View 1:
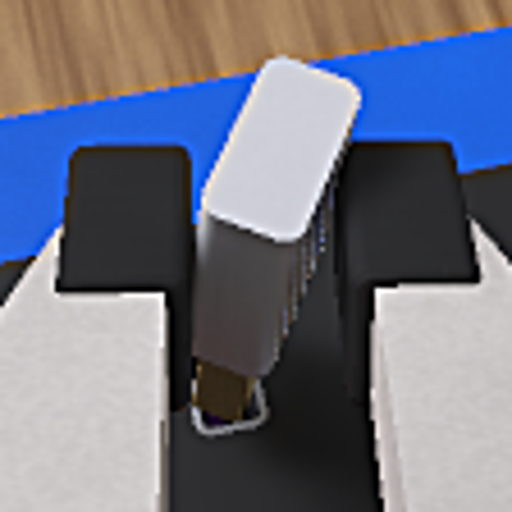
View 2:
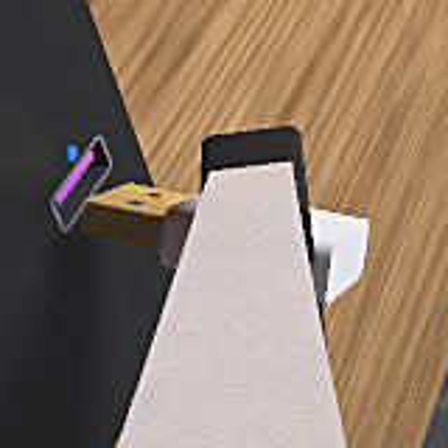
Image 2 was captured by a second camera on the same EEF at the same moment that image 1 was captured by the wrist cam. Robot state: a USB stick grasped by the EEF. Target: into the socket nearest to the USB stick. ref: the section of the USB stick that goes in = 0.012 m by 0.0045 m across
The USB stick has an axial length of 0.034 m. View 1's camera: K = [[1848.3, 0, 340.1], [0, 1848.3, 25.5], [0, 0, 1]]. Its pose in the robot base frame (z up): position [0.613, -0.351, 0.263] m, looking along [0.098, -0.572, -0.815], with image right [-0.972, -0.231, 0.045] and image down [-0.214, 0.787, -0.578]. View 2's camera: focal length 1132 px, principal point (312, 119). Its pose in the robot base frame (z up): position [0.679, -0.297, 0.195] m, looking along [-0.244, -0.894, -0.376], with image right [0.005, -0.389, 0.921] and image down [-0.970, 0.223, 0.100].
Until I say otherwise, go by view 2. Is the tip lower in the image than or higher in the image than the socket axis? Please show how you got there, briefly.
Tip at (105, 206), socket at (82, 182)
Gap along the axis ≈ 4.5 mm
Pushed straight in, it lands at (77, 202)
Its miss has a component of 20.2 px toward the bottom of the picture
Scale that way ≈ 7.43 px/mm
Offset = 20.2 / 7.43 = 2.7 mm
=> Lower
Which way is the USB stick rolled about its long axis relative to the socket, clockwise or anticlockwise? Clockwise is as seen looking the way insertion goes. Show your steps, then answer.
Across its tip, its midline runs from (104, 223) to (107, 190)
Matched to the socket, that would run from (109, 218) to (102, 195)
So it's rolled about 34° clockwise
=> Clockwise
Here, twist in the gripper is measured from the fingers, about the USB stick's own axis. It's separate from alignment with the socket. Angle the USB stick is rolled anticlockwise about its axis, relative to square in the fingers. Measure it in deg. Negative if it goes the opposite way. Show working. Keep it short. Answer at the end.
Across its tip, its midline runs from (104, 223) to (107, 190)
Square in the fingers, that would run from (107, 220) to (103, 192)
So it's rolled about 22° clockwise
=> -22
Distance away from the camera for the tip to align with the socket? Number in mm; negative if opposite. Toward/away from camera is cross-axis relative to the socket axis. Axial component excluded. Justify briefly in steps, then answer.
View 2: tip at (105, 206), socket at (82, 182)
View 1: tip at (239, 358), socket at (218, 359)
Let g be the gap along the axis, d the offset away from view 2's camera, and s the offset downward in view 2
s ≈ 2.7 mm
In view 2 it looks 3.5 mm out along the axis: 0.84 g + 0.55 d - 0.01 s = 3.5
In view 1 it looks 1.9 mm across the axis (right is positive): 0.61 d + 0.79 s = 1.9
Solving: g = 4.4 mm, d = -0.4 mm
=> +0.4
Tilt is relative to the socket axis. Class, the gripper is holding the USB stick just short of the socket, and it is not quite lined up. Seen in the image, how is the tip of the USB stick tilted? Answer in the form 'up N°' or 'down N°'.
up 4°
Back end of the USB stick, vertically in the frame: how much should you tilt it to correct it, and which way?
4°, up
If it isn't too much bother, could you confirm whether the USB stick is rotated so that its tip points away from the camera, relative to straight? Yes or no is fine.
No
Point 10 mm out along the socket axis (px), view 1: (216, 309)
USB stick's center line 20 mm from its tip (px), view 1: (263, 243)
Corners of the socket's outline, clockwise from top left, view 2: (99, 137), (109, 165), (65, 229), (52, 201)
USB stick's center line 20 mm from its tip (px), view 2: (242, 237)
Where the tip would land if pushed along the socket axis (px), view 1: (239, 379)
